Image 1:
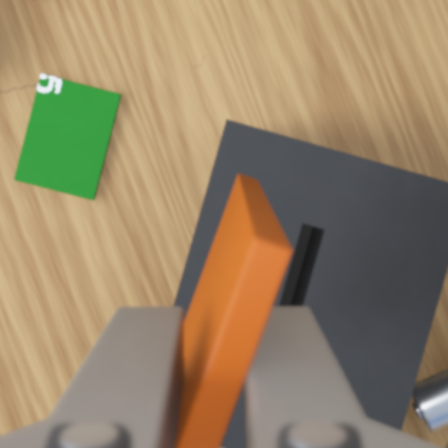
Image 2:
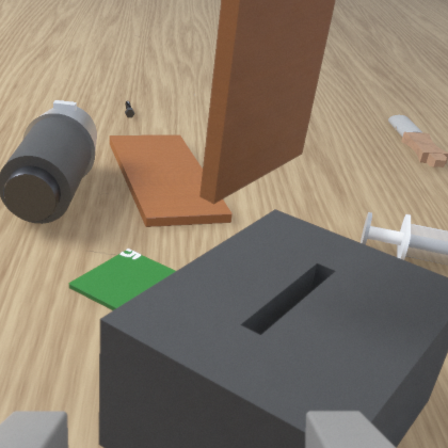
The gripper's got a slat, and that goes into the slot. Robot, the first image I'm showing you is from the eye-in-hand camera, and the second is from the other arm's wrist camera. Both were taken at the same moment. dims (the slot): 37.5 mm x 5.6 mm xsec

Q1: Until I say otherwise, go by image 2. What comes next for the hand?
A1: Tilt the slat's tail end 6 degrees to the far side, pivoting on its tip. Turn it 4 degrees counterclockwise, as seen from its tail end. Move the slat 14.2 mm right and 15.5 mm to the near side. Then push it straight in.
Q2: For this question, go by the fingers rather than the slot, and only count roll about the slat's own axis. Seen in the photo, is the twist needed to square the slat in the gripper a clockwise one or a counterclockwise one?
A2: It's a counterclockwise twist.
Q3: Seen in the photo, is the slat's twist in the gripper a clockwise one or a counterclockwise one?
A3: It's a clockwise twist.
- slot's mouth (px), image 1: [292, 301]
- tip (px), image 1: [218, 255]
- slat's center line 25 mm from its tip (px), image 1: [218, 280]
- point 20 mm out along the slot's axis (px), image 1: [296, 314]
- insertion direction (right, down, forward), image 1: [0.03, 0.00, 1.00]
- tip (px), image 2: [254, 174]
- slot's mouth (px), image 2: [291, 296]
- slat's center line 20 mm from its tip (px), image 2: [267, 96]
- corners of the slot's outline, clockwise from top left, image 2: [240, 324], [317, 263], [335, 271], [260, 335]
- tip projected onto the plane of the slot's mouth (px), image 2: [241, 255]
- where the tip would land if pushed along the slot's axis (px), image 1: [222, 248]
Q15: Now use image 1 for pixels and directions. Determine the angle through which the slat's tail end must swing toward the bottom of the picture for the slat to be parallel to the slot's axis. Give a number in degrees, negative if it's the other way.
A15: -6
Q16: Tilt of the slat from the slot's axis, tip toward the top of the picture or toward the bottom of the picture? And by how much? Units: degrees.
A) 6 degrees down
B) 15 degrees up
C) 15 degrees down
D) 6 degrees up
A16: D
